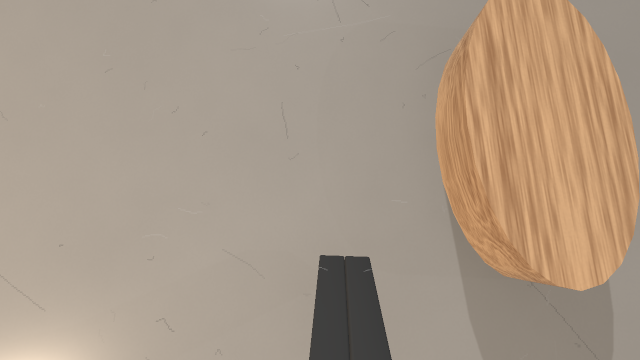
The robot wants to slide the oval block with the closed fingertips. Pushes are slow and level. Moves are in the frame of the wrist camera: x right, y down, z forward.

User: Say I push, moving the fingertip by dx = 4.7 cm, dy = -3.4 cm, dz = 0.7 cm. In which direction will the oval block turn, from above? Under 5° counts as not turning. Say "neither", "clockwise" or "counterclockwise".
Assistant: neither

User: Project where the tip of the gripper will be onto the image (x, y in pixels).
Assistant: [480, 164]
